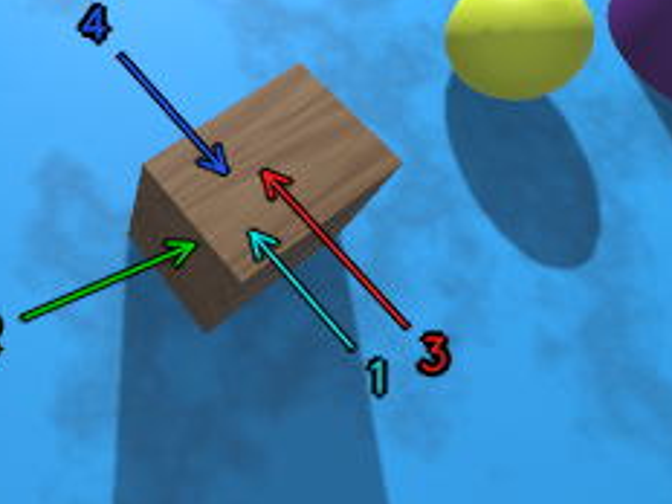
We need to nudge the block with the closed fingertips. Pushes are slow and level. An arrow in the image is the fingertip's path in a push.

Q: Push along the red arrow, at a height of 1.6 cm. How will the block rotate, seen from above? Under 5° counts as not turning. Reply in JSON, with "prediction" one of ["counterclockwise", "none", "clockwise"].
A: {"prediction": "counterclockwise"}
